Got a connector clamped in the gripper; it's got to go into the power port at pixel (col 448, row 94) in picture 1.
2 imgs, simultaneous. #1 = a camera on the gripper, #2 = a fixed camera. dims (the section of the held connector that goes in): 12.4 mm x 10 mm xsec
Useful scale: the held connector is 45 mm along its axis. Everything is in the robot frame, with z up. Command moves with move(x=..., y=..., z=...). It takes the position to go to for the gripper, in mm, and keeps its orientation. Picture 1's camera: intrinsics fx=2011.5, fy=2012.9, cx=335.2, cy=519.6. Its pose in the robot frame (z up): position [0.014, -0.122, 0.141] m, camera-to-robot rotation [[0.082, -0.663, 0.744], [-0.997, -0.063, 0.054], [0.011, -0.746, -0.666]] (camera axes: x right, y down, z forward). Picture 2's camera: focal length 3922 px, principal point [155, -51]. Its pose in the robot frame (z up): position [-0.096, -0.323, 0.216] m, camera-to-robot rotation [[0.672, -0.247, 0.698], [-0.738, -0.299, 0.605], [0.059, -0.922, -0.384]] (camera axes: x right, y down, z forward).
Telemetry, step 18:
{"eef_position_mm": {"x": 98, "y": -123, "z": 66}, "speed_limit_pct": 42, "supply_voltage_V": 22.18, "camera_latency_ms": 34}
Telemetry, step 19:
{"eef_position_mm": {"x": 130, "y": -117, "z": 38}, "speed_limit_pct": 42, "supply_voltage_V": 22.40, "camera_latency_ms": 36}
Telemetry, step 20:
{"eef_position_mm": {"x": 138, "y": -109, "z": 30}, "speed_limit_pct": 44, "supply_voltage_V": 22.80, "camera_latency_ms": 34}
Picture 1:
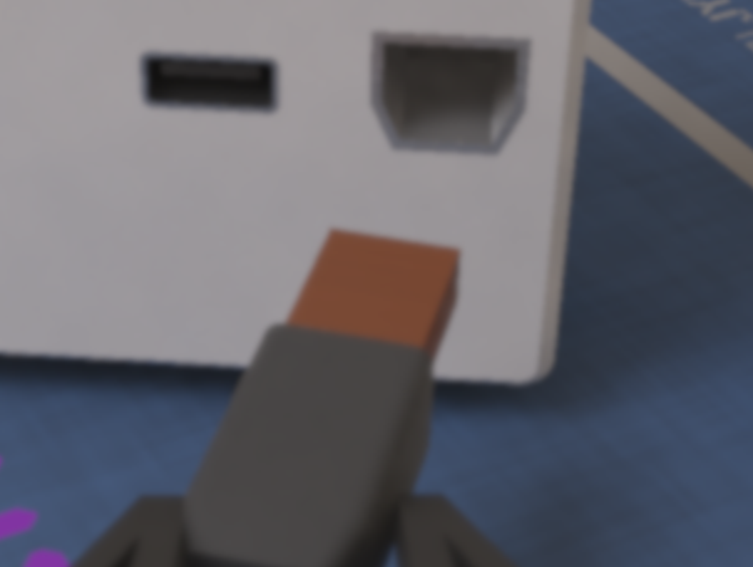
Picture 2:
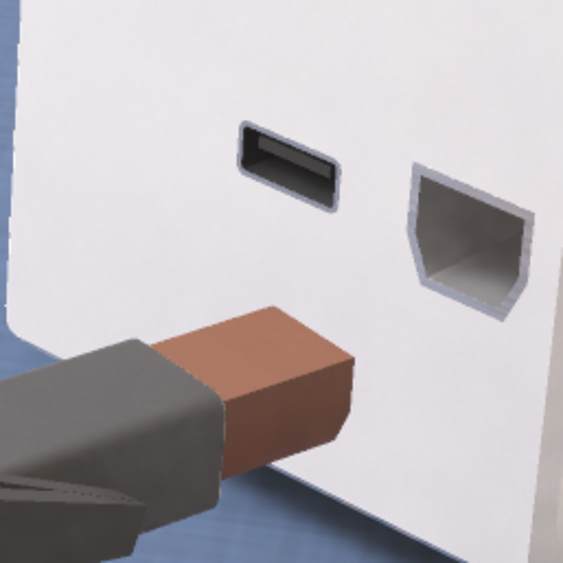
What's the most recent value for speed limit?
44%
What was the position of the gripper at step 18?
{"x": 98, "y": -123, "z": 66}
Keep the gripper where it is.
move(x=138, y=-109, z=30)
